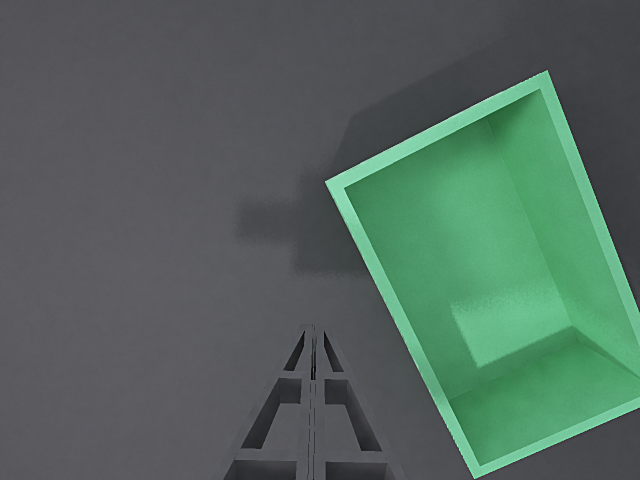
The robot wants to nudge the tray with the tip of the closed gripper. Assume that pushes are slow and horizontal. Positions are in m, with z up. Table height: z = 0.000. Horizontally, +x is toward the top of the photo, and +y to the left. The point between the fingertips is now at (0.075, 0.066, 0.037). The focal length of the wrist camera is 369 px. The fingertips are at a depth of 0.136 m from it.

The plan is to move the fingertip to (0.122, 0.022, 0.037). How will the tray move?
It slides, and turns clockwise by about 25° (seen from above).

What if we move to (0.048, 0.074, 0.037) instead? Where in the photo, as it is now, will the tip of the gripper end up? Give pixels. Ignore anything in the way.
(292, 399)

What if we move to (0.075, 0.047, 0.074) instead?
(382, 385)

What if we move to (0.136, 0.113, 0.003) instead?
(205, 165)

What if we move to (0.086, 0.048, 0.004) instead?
(355, 278)
